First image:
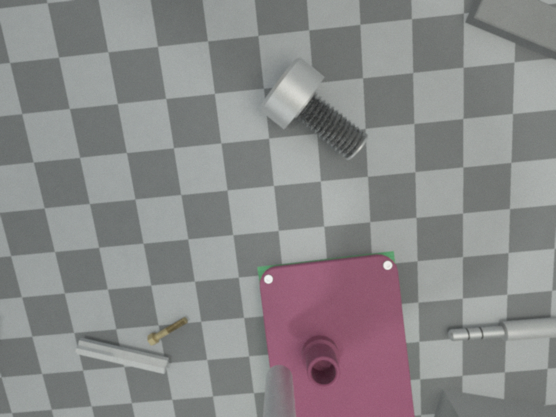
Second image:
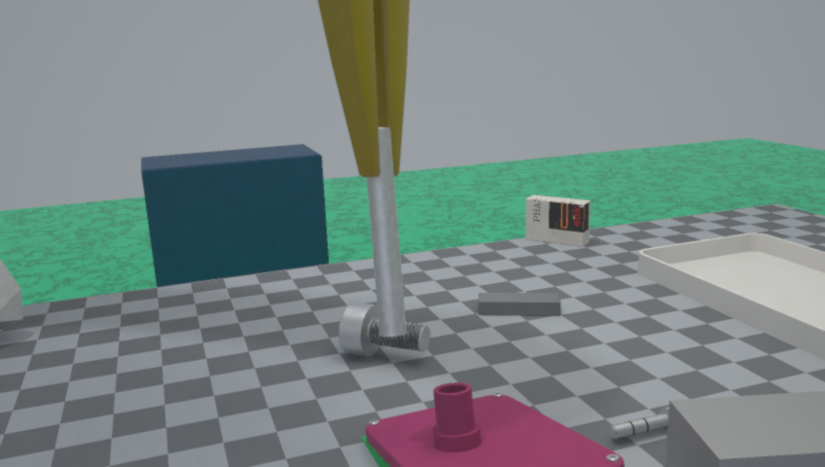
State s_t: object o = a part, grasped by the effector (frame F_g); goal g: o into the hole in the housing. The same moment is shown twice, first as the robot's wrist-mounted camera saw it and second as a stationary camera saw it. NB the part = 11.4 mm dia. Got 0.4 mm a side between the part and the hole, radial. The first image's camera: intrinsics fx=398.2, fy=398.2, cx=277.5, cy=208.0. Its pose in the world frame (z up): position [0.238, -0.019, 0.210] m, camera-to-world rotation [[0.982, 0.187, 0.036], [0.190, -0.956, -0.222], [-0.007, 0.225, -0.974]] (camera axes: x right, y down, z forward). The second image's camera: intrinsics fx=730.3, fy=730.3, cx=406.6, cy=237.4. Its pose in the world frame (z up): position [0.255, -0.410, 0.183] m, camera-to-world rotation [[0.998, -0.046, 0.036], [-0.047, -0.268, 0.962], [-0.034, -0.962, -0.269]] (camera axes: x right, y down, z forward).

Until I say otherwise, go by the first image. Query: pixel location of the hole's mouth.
(323, 373)

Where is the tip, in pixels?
(279, 378)

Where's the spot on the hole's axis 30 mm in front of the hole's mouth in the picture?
(329, 405)

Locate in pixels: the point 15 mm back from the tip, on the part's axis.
(279, 394)

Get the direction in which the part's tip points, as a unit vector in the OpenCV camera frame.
[0.00, 0.00, 1.00]

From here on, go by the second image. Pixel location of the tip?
(393, 333)

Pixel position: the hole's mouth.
(452, 388)

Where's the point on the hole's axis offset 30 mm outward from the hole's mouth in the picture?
(445, 317)

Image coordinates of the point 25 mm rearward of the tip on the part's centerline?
(388, 274)

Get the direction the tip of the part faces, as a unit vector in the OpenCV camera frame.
[0.08, 1.00, 0.05]

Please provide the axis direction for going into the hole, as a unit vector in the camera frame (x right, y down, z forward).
[0.10, 0.99, 0.09]

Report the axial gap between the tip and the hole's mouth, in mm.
24.6

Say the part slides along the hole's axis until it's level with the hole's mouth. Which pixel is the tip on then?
(399, 390)

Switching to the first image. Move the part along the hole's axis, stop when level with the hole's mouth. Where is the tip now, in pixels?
(280, 354)

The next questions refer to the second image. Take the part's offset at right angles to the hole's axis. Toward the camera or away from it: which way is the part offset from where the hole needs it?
Away

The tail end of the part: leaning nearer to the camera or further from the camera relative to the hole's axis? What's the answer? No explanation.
further

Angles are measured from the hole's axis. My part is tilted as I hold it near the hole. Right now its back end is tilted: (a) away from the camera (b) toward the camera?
a
